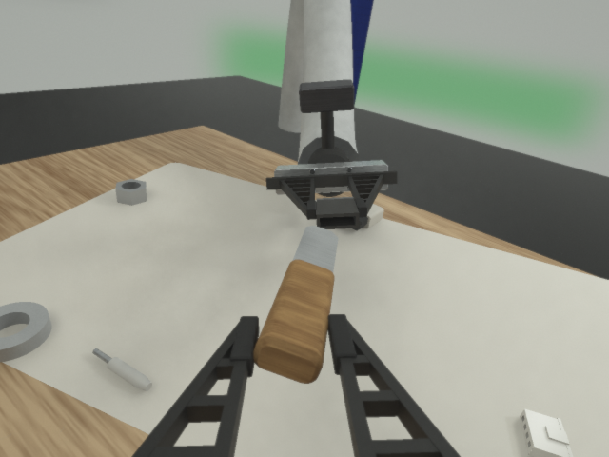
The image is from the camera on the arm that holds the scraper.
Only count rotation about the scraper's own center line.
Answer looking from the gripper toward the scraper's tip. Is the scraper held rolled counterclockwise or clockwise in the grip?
clockwise
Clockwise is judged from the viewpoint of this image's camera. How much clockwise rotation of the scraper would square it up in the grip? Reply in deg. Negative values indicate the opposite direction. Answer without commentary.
-18
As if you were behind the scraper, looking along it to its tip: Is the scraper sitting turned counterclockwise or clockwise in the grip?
clockwise
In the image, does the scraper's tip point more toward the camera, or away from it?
away
